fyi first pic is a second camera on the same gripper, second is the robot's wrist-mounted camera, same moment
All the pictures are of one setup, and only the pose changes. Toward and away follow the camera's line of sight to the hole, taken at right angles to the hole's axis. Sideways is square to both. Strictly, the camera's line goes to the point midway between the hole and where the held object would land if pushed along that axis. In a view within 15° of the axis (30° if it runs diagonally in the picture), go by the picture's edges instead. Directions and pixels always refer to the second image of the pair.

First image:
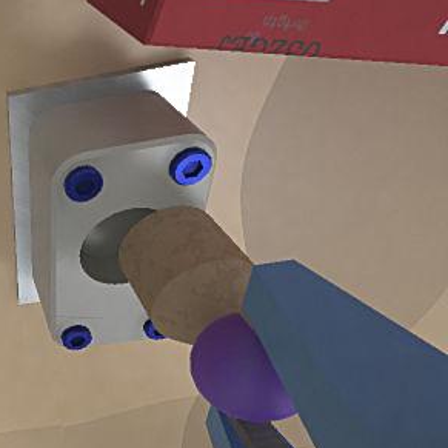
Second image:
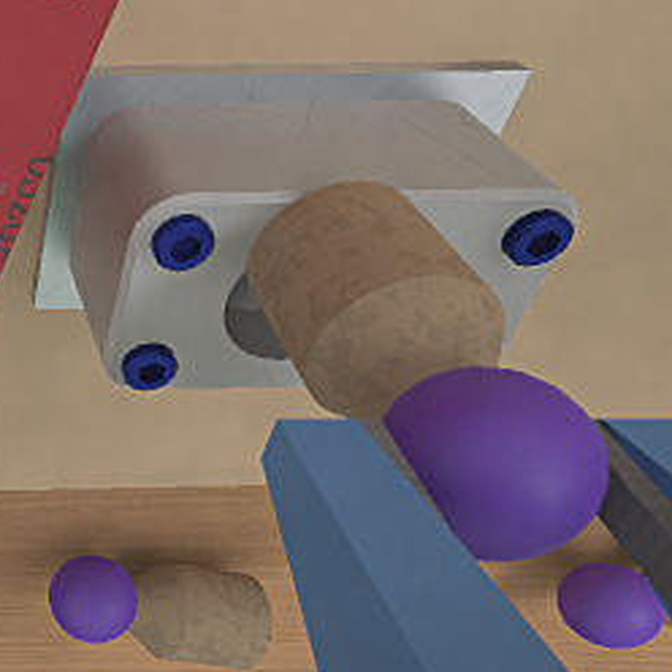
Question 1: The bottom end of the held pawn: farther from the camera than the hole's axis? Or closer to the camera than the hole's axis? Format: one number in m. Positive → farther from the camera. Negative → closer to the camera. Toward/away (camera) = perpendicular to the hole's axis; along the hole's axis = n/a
-0.005

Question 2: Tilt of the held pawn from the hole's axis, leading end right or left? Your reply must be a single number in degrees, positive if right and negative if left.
0
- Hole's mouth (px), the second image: (304, 300)
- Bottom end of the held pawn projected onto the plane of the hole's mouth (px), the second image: (328, 249)

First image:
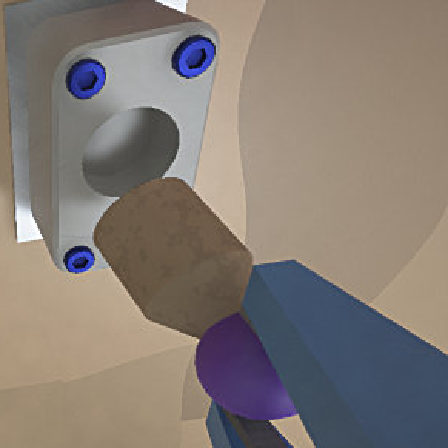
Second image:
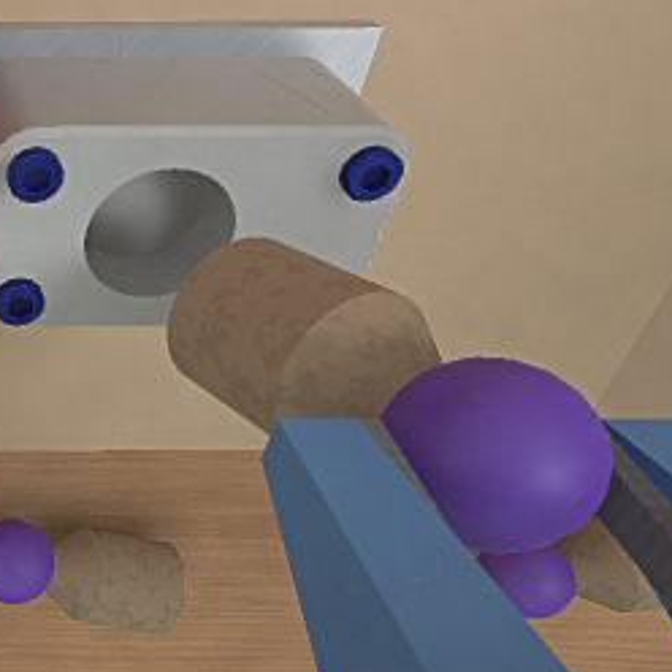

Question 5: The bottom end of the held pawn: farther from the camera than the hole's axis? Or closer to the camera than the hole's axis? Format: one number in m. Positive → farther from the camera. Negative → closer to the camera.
+0.006

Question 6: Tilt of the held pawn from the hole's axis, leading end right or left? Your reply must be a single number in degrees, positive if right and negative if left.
-22
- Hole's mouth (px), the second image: (159, 236)
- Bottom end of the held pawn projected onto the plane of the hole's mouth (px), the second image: (201, 253)

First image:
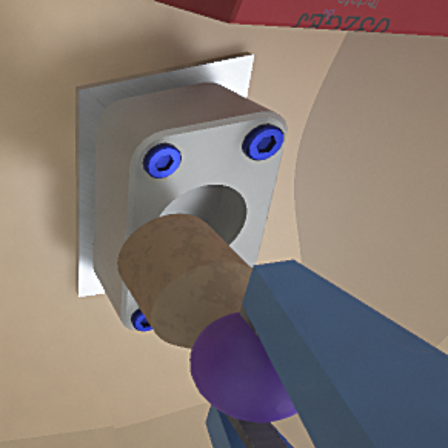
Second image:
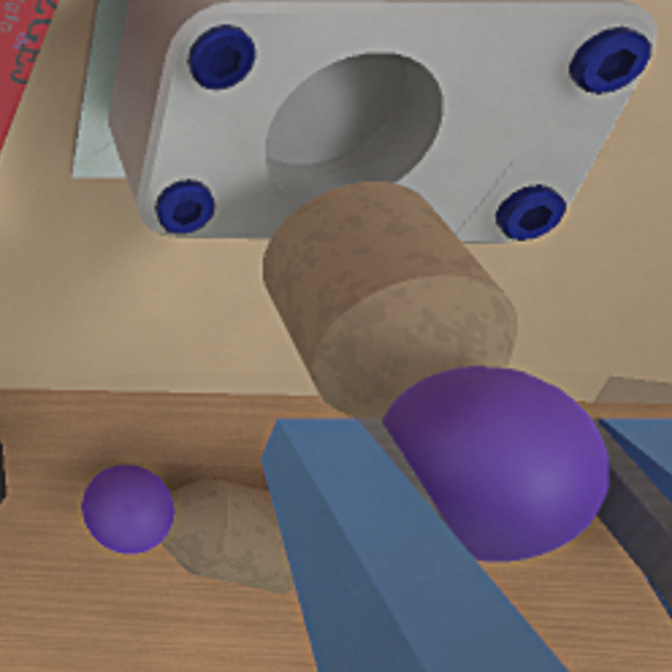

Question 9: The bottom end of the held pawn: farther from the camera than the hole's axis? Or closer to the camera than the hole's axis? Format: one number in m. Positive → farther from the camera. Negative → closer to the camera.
+0.008

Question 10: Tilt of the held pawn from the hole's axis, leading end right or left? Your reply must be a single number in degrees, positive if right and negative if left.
0
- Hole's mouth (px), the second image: (352, 133)
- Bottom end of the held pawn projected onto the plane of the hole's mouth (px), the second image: (322, 213)

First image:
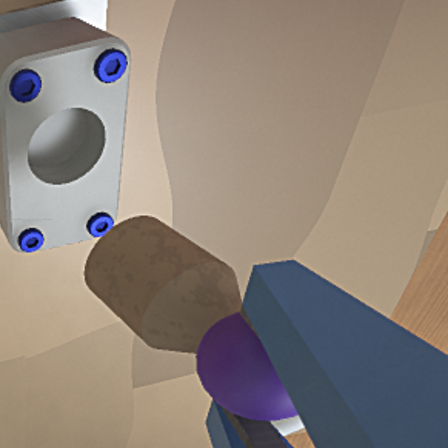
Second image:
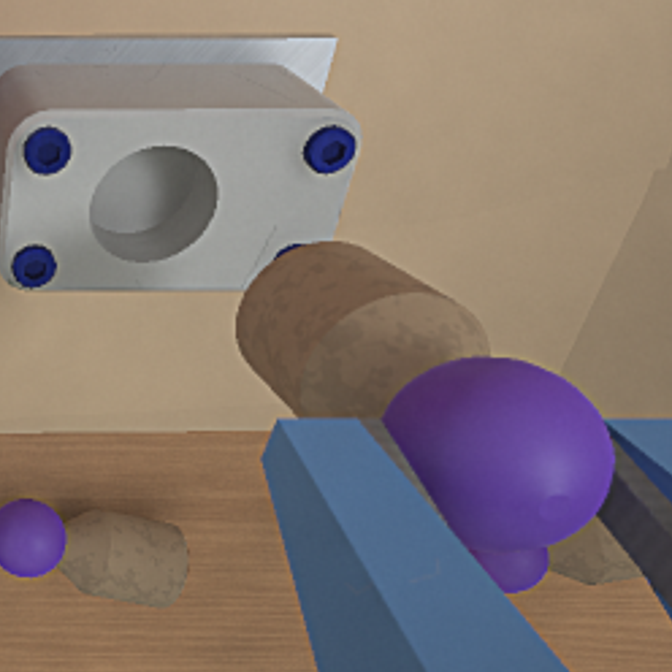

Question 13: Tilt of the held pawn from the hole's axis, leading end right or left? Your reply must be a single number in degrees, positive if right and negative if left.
-6
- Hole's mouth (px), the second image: (153, 206)
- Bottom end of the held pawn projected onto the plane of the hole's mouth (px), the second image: (223, 204)
